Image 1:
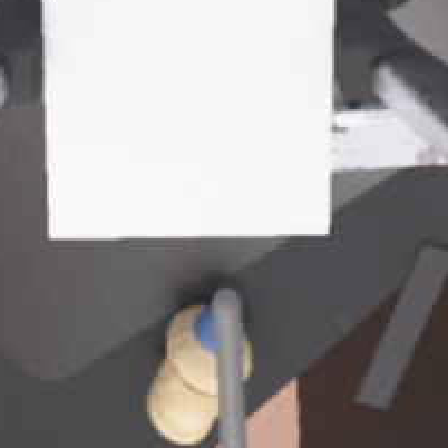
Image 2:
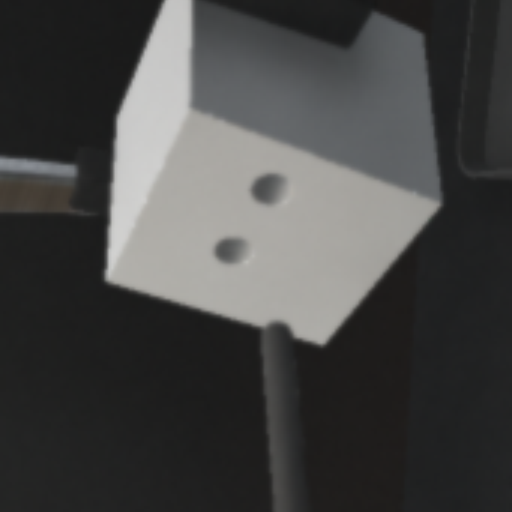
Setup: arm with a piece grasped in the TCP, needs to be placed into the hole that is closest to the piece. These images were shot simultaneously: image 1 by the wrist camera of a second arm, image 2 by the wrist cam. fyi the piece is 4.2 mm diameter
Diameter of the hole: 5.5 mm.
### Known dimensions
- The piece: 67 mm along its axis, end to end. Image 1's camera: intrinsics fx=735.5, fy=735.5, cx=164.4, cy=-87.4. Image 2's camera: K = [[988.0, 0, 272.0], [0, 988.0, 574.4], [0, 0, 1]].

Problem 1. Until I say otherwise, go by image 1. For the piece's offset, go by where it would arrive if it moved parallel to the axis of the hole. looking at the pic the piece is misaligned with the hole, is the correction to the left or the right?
to the right
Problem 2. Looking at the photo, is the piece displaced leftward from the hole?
Yes
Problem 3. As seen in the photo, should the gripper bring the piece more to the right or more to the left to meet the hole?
It should bring it more to the right.
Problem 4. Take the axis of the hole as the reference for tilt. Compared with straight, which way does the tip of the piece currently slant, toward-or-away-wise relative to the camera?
Toward the camera
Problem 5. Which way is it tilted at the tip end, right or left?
left
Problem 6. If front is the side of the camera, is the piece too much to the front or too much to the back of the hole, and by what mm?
Too much to the back, 2 mm.
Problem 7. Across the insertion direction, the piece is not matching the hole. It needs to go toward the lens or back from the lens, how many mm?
Toward the lens, 2 mm.
